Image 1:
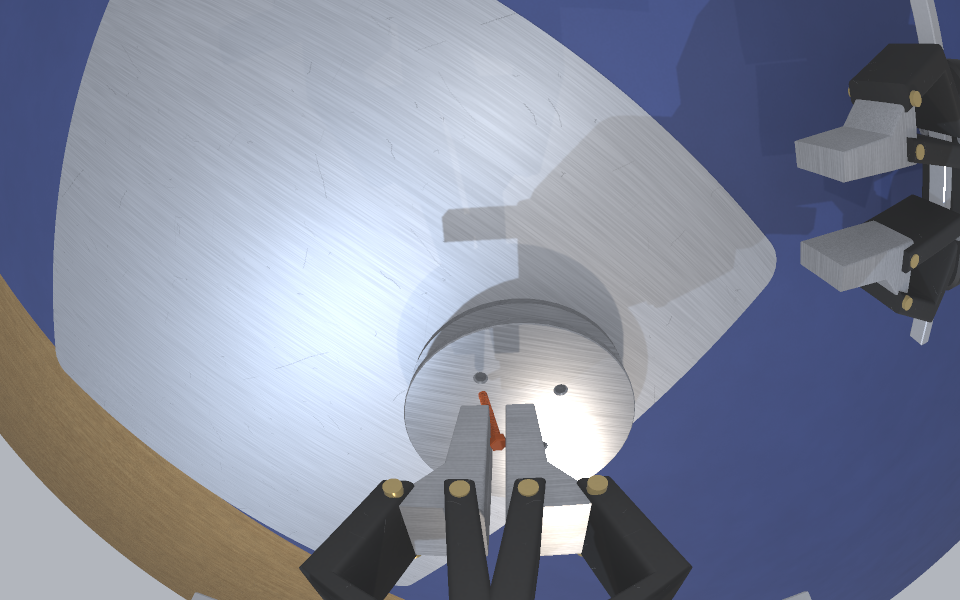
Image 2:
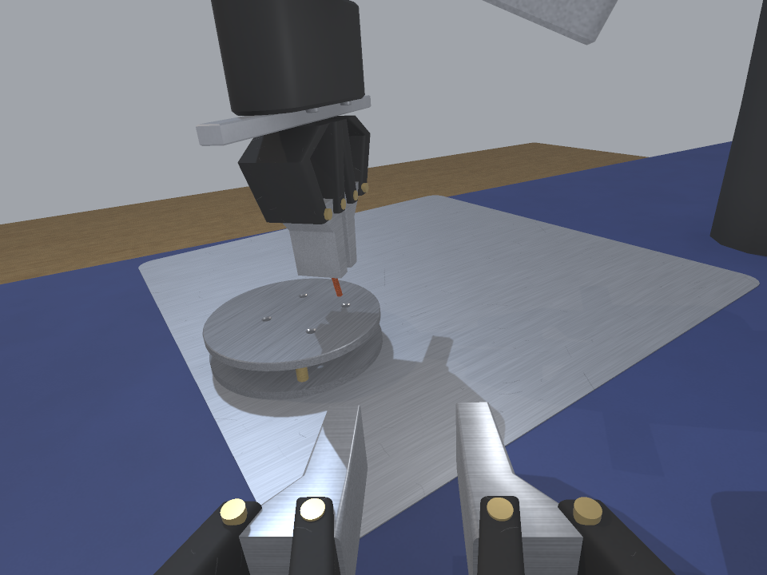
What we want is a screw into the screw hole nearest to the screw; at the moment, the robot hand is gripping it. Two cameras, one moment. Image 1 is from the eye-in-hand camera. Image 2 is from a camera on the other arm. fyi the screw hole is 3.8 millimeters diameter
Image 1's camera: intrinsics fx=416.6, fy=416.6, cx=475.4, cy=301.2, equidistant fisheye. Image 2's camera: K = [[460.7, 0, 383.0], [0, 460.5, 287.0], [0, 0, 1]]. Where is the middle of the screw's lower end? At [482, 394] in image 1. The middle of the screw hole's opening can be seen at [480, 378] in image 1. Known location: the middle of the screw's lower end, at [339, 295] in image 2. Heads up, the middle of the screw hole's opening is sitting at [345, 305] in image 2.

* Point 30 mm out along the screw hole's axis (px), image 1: [475, 440]
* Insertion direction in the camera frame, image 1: [0.06, -0.42, 0.90]
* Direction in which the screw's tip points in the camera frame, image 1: [-0.19, -0.46, 0.87]
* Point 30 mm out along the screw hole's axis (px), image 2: [339, 249]
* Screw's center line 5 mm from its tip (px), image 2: [337, 287]
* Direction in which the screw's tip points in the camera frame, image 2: [0.19, 0.78, 0.60]
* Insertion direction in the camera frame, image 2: [0.06, 0.90, 0.42]
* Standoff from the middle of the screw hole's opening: 6 mm
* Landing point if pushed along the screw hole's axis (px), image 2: [341, 305]
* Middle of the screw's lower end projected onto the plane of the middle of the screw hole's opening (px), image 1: [483, 383]

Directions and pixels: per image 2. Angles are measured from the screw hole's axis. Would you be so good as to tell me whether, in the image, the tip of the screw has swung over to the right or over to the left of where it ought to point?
It has swung 9.0° over to the right.

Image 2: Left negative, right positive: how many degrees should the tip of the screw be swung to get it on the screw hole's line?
-9.0°

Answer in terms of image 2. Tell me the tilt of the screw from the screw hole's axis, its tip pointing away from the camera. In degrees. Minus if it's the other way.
11.4

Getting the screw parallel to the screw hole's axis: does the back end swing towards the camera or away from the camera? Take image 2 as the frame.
Away

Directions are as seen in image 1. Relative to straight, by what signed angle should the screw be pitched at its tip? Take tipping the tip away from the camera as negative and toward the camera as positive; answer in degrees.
-1.8°
